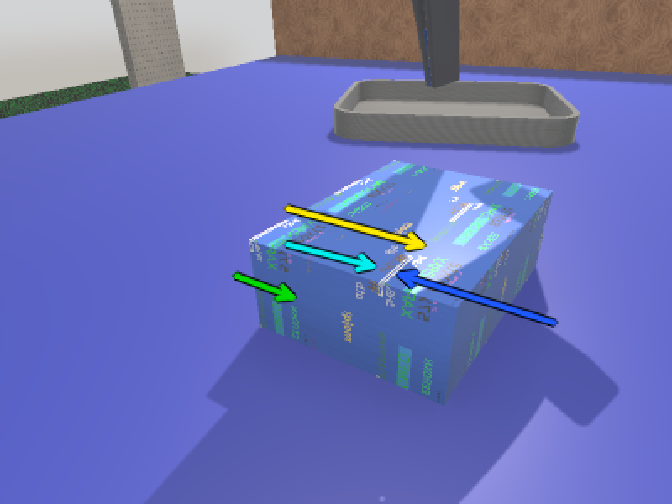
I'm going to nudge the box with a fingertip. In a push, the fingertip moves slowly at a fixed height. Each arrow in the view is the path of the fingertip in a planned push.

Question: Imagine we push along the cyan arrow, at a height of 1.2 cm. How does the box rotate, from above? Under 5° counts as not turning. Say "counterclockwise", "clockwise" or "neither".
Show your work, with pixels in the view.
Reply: The push goes from (287, 244) to (372, 266).
In the view, it goes mostly right.
The center of mass is at (413, 255). Projected to the push's height, it's at (412, 276).
The push's line passes through the center of mass.
Pushing right, through the center of mass, slides it with almost no turn.
Answer: neither
